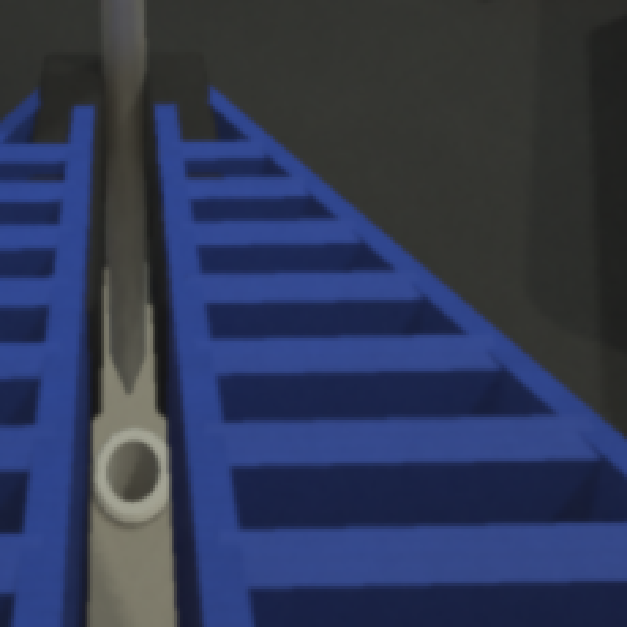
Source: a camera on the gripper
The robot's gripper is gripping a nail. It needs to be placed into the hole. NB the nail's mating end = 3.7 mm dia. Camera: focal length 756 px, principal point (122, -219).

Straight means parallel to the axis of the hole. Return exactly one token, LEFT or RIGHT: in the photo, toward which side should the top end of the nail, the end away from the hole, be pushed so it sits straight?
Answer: LEFT
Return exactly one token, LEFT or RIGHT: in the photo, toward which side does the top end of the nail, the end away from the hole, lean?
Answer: RIGHT
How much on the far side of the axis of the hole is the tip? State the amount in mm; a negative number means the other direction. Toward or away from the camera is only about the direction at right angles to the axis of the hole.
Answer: +2
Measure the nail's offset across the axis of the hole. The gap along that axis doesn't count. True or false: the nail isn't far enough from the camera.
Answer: False
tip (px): (128, 392)
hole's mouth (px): (133, 470)
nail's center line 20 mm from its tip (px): (126, 234)
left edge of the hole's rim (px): (106, 474)
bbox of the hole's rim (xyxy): [106, 439, 160, 502]
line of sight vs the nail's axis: 35.1°
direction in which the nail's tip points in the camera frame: [0.01, 0.96, 0.28]
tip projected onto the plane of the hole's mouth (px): (134, 444)
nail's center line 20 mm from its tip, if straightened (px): (112, 234)
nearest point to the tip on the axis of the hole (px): (127, 416)
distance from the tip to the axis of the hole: 2 mm
